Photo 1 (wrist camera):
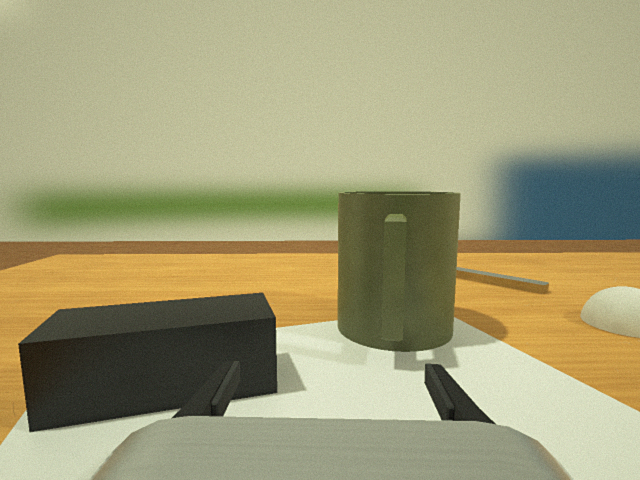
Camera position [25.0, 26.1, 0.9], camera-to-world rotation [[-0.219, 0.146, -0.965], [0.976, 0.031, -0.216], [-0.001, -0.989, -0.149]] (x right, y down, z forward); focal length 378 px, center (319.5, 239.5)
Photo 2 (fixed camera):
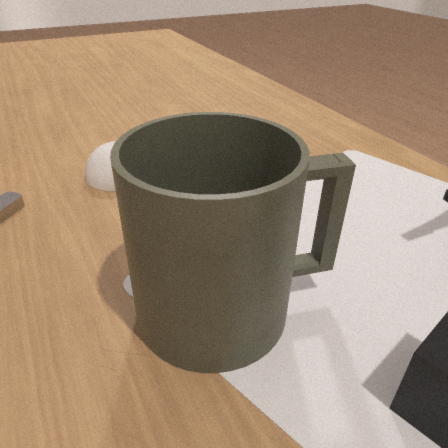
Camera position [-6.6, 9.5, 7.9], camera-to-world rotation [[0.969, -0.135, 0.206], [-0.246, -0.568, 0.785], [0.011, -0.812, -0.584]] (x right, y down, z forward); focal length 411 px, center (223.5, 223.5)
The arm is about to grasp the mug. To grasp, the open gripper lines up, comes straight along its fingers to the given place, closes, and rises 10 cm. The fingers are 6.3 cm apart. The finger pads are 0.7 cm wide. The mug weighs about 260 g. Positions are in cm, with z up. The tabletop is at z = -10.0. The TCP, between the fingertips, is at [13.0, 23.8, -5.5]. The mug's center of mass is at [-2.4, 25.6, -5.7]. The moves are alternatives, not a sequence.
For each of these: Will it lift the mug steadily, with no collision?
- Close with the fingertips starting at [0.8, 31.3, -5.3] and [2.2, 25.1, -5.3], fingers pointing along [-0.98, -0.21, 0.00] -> No.
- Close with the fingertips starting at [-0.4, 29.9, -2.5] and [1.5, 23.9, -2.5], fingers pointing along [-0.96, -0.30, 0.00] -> Yes.
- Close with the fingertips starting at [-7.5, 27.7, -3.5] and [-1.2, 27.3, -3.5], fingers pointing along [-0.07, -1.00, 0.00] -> No.
